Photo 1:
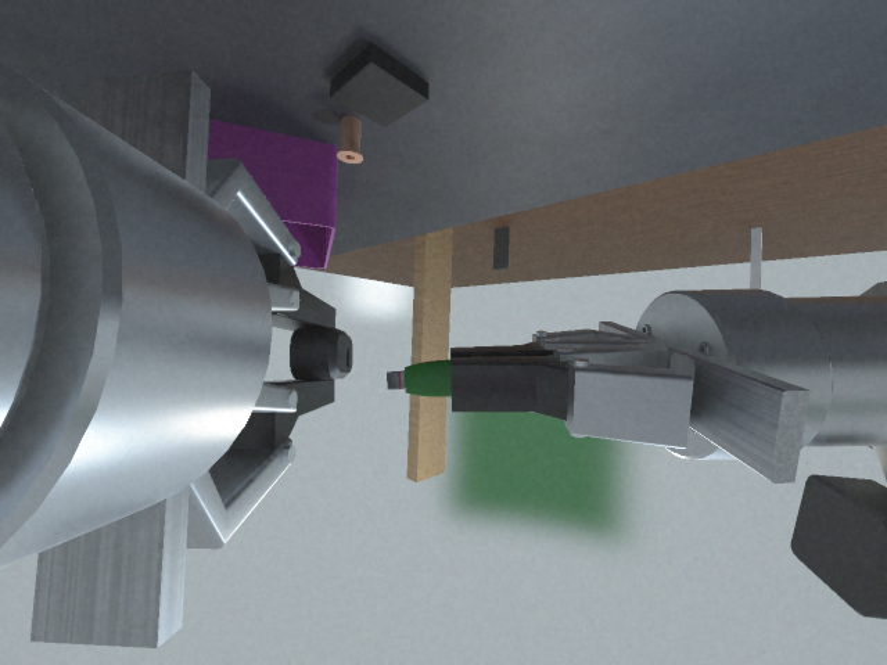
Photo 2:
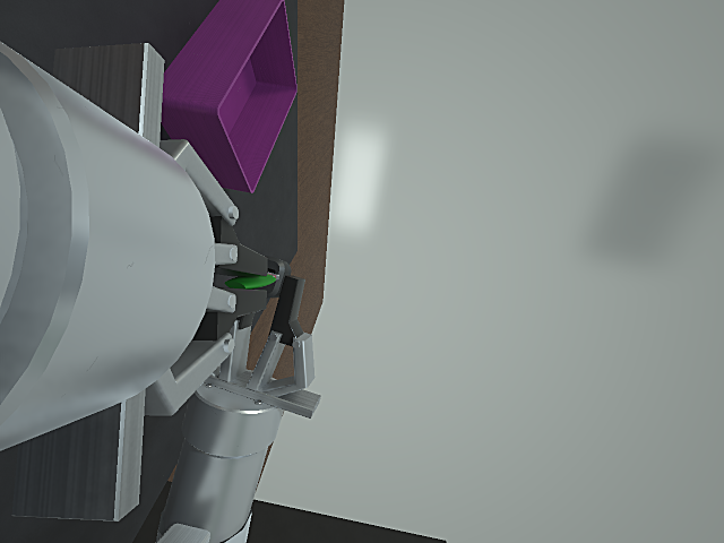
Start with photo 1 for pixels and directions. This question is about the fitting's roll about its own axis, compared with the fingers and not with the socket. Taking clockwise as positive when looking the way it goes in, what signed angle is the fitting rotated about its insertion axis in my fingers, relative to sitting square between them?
15°

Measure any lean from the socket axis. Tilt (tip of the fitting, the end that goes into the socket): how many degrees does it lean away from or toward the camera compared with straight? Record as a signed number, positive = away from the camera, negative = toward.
11°

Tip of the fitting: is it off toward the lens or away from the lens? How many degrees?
Away from the lens, 11°

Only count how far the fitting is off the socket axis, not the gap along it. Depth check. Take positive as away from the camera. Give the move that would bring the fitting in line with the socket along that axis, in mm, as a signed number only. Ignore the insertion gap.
+1.5

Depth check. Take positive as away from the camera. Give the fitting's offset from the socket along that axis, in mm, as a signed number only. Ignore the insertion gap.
-1.5

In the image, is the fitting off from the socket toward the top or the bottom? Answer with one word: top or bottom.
bottom
